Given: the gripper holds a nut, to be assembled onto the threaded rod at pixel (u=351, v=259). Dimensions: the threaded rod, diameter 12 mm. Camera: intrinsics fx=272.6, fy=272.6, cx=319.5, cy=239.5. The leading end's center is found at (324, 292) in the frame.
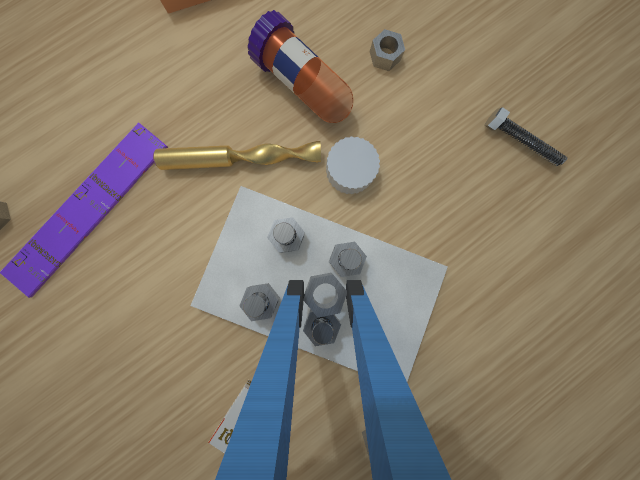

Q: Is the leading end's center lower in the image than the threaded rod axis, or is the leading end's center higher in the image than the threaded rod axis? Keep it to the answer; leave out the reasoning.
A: Lower
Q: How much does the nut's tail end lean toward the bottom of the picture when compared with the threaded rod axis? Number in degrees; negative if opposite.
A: 3
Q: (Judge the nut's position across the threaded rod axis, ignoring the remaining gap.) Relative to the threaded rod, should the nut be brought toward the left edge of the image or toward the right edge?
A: It should be brought toward the right edge.
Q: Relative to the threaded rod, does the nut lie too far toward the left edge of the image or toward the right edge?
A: It lies too far toward the left edge.
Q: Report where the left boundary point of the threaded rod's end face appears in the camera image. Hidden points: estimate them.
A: (340, 259)
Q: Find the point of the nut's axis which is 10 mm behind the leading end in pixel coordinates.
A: (325, 295)
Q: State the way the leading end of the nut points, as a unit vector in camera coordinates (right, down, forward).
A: [-0.05, 0.02, 1.00]
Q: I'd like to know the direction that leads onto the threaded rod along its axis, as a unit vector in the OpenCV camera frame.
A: [-0.03, 0.07, 1.00]
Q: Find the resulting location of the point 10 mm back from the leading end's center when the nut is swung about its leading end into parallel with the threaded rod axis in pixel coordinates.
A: (324, 294)
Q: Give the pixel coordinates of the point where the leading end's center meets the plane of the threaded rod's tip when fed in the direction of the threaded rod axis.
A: (323, 291)
